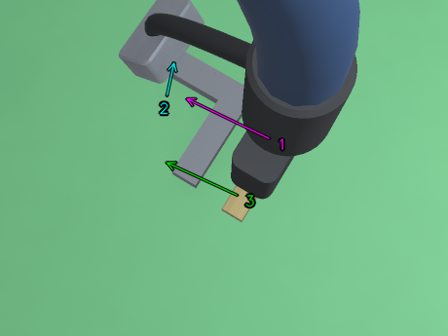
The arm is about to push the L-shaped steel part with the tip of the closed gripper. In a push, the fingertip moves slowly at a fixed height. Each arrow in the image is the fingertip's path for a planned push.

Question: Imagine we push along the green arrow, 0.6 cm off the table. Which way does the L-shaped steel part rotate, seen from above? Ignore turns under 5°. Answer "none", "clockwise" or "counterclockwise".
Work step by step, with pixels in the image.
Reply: The push goes from (237, 195) to (167, 162).
In the image, it goes mostly left.
The center of mass is at (204, 107).
The push's line passes below the center of mass.
Pushing left, below the center of mass, turns it clockwise.
Answer: clockwise
